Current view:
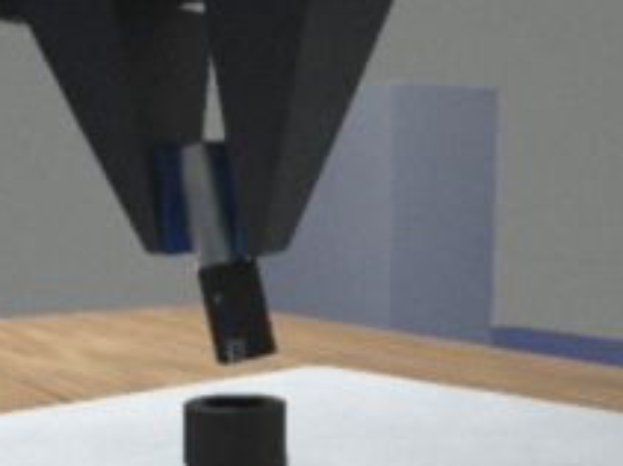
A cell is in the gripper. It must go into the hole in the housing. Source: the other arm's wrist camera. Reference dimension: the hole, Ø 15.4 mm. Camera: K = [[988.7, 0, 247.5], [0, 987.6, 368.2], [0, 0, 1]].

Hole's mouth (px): (234, 402)
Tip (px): (247, 359)
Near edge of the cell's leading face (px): (247, 361)
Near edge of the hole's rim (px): (234, 408)
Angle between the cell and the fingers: 13 deg
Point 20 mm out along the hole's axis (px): (233, 316)
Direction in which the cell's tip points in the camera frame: [0.21, 0.98, 0.05]
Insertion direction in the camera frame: [0.01, 0.99, 0.16]
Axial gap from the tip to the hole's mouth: 9.8 mm
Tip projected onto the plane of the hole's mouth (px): (248, 401)
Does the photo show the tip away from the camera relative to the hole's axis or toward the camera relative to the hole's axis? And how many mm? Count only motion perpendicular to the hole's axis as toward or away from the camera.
Hard to tell from this view: somewhere between 5.0 mm toward and 10.0 mm away. I'd look again from closer, or from another side.
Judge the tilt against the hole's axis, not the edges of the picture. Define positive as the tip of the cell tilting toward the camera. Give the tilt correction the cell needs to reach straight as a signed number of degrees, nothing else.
-6
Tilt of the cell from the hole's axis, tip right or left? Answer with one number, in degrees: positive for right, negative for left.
11
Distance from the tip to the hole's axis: 3.4 mm
